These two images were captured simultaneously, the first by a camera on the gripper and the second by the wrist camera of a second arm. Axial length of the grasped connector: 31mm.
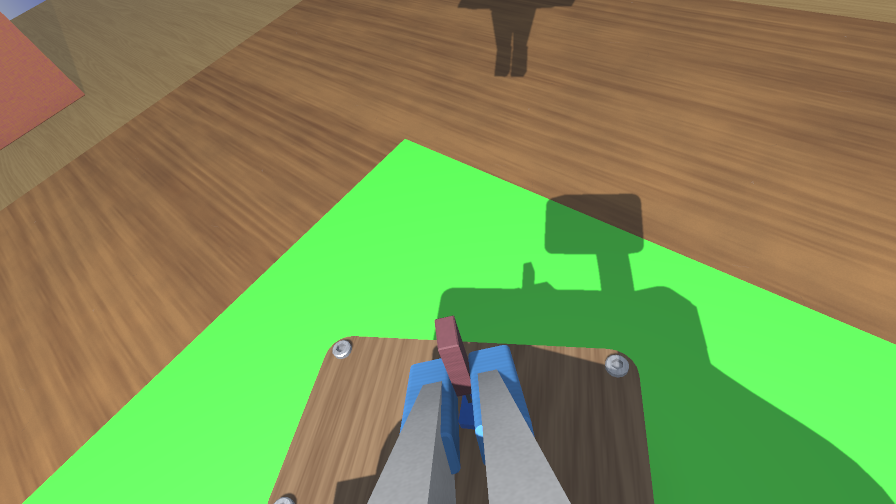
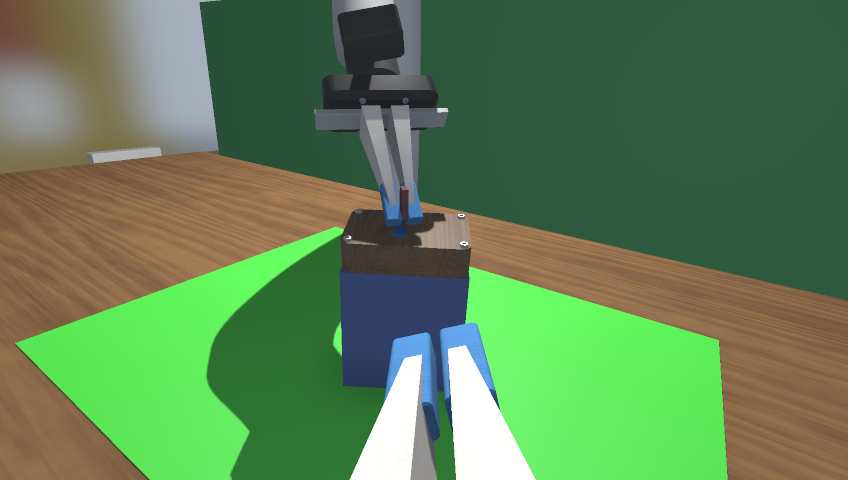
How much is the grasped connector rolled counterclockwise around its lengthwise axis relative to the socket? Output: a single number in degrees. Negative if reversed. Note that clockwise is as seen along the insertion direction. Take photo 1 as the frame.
+17

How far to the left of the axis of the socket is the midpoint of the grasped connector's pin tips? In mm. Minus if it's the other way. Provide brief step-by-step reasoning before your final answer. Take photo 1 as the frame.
Tip at (469, 394), socket at (478, 402)
Gap along the axis ≈ 1.6 mm
Pushed straight in, it lands at (470, 397)
Its miss has a component of 6.2 px left
Scale that way ≈ 3.75 px/mm
Offset = 6.2 / 3.75 = 1.7 mm
So: +1.7

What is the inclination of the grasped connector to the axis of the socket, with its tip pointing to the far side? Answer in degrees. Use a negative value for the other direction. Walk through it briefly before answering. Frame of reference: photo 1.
If it were straight, the grasped connector would be seen about 26° from end-on
It's seen about 26° from end-on
Its tail end leans 26 - 26 = 0°
So: 0

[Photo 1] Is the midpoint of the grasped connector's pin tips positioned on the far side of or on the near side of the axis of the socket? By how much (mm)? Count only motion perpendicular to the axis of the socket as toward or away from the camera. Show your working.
Photo 1: tip at (469, 394), socket at (478, 402)
Photo 2: tip at (403, 228), socket at (400, 229)
Let g be the gap along the axis, d the offset away from photo 1's camera, and s the offset to the right in photo 1
s ≈ -1.6 mm
In photo 1 it looks 2.5 mm out along the axis: 0.43 g + 0.9 d + 0.01 s = 2.5
In photo 2 it looks 0.9 mm out along the axis: 0.89 g - 0.43 d - 0.17 s = 0.9
Solving: g = 1.7 mm, d = 2.0 mm
So: Far side, 2.0 mm

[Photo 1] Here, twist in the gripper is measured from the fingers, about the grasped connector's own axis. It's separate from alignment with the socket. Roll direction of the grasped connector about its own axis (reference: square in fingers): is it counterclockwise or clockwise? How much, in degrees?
0°
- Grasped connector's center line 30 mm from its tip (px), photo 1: (446, 334)
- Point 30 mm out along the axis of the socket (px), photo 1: (458, 342)
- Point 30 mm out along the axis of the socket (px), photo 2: (400, 191)
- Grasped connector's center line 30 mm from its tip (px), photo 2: (404, 189)
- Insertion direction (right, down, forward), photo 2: [-0.04, 0.88, 0.48]
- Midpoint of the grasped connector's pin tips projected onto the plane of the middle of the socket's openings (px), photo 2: (403, 230)
